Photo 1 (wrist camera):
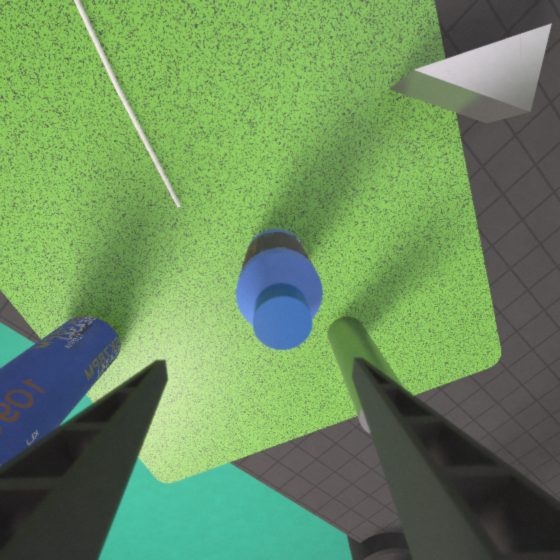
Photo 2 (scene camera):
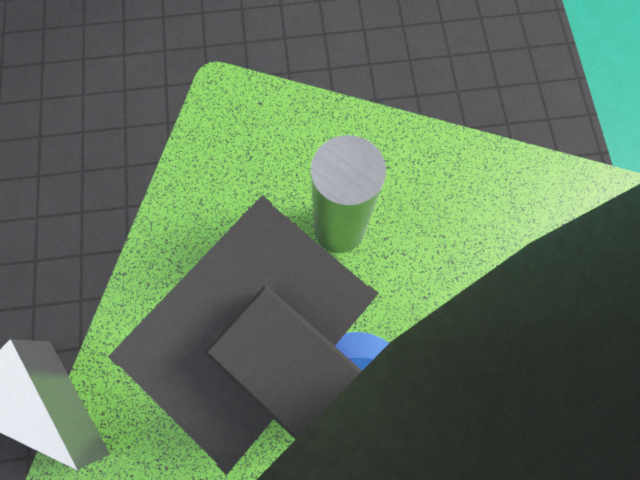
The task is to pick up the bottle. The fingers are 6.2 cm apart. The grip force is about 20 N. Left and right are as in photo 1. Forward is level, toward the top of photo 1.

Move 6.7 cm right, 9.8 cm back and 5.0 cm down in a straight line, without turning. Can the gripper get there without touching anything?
Yes
